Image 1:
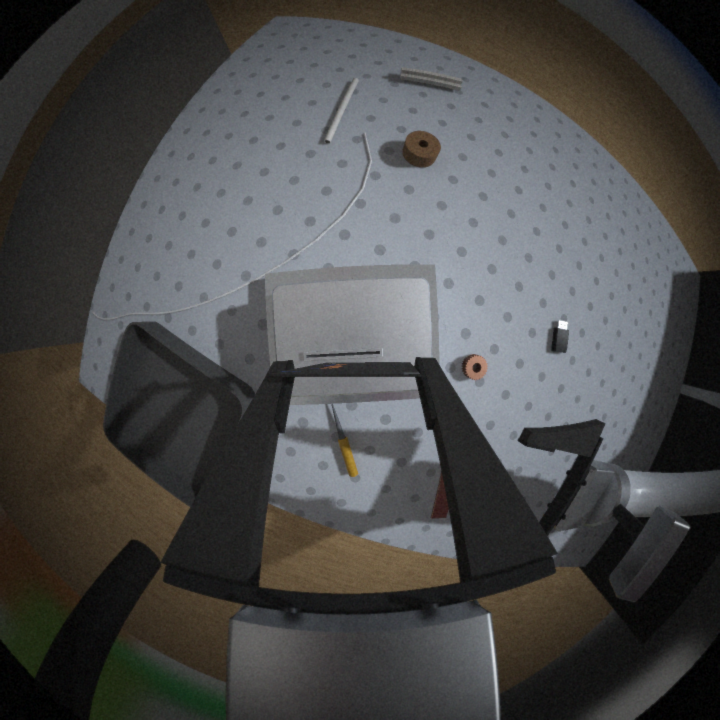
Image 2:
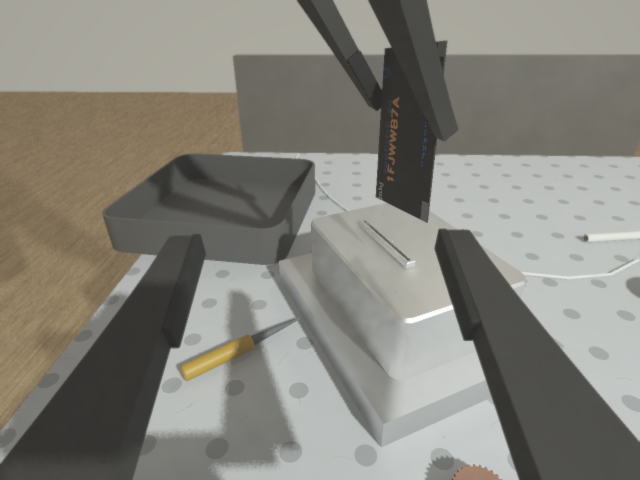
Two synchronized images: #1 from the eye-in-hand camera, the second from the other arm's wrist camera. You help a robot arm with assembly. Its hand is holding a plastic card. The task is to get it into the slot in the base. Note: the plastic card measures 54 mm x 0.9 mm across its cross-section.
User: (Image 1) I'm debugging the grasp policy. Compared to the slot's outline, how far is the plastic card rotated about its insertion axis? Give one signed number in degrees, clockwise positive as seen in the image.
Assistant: 2°
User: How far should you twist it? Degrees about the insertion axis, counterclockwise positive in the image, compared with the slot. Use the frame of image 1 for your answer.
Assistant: +2
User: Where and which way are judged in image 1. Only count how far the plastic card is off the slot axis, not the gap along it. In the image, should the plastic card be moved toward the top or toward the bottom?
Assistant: Top
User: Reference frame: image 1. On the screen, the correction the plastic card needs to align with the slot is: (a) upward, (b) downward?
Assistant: (a) upward
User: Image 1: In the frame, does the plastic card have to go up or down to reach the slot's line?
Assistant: It has to go up in the frame.
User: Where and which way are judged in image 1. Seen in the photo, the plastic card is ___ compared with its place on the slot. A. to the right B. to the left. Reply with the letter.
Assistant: A
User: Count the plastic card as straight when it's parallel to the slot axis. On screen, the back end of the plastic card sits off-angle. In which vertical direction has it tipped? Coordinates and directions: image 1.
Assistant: Up
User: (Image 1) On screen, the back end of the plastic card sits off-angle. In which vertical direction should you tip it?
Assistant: Down
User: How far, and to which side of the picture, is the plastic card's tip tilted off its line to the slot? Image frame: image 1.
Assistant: 9° to the right
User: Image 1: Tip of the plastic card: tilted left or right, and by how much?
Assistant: Right by 9°
